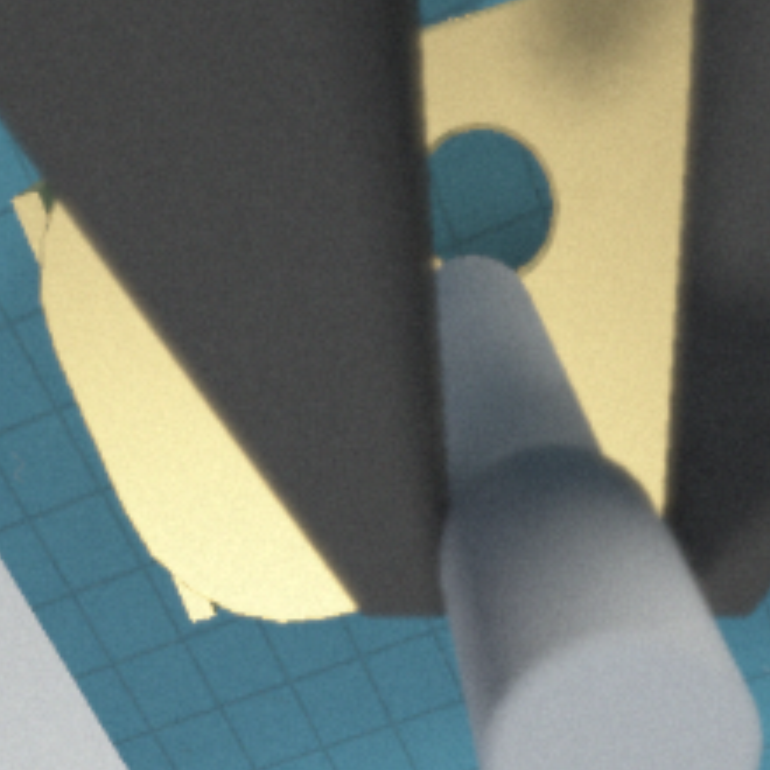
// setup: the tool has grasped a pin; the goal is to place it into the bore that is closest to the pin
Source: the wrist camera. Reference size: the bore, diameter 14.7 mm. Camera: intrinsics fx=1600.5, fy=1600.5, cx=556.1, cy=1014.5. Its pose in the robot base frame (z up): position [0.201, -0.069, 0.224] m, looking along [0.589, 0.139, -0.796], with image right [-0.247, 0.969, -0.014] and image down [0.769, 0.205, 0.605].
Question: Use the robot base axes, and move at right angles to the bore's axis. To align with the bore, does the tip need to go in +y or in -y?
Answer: -y

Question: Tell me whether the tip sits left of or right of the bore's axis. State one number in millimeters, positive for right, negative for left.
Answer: 0.3

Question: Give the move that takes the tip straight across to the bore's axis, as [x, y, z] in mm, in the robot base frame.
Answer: [-4.2, -1.4, 0.0]

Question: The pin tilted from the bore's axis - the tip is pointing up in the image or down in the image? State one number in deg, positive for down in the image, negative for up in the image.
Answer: -1

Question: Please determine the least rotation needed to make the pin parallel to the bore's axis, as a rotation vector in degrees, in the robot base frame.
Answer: [9, 1, 0]

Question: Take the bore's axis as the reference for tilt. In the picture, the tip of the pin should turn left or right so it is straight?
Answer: right

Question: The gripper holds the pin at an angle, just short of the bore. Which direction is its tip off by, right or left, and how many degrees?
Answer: Left, 9 degrees

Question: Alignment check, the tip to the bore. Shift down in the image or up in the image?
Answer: Up

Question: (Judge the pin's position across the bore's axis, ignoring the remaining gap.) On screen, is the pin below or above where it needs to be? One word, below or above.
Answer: below
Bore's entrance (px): [483, 208]
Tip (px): [472, 325]
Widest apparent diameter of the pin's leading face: 135 px
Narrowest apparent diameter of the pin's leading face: 128 px
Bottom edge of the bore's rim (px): [485, 282]
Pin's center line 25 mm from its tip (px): [502, 414]
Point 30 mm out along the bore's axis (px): [467, 275]
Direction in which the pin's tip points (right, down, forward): [-0.14, -0.62, 0.77]

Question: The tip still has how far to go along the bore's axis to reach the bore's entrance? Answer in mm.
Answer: Unclear when looking along the axis: probably 25 to 45 mm. A look from the side would help.
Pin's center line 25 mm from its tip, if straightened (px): [455, 406]
